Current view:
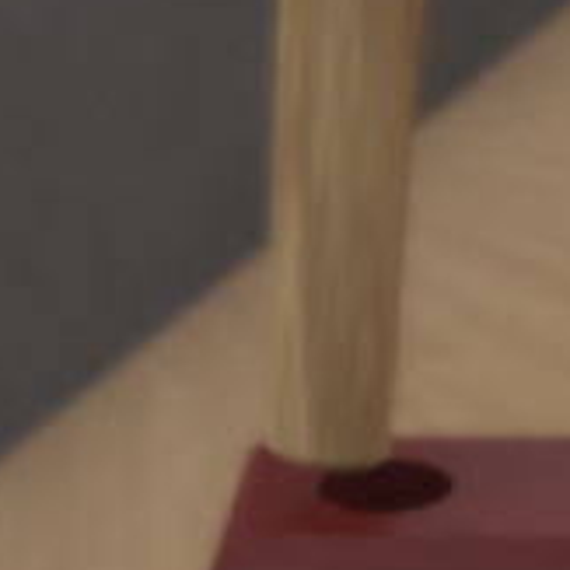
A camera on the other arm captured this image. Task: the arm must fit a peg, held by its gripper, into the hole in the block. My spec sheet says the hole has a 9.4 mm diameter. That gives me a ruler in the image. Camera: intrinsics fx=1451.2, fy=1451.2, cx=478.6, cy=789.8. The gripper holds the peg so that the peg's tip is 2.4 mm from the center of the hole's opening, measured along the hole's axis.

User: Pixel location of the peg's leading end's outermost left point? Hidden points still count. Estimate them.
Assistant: (274, 451)

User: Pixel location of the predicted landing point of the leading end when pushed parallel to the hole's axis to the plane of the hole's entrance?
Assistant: (330, 488)

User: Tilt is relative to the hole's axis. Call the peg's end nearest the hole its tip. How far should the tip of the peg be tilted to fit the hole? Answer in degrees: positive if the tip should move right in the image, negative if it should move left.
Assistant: +6°

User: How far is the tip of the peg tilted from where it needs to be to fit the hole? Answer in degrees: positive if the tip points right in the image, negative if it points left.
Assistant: -6°

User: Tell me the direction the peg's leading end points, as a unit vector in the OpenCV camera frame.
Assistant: [-0.10, 0.89, 0.45]

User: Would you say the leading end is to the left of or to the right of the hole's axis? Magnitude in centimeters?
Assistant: left, 0.38 cm

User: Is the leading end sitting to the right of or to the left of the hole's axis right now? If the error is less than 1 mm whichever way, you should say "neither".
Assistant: left

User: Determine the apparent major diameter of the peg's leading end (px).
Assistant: 107 px

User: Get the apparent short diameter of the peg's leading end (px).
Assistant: 26 px

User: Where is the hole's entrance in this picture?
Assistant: (386, 485)

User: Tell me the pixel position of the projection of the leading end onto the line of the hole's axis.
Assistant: (384, 452)

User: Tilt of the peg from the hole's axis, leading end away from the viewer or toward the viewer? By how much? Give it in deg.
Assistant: toward, 8°

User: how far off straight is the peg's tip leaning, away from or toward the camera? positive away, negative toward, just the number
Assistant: -8°

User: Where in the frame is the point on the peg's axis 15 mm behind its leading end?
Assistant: (340, 219)

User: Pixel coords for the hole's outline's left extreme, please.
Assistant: (317, 487)

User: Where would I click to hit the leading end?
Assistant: (328, 455)
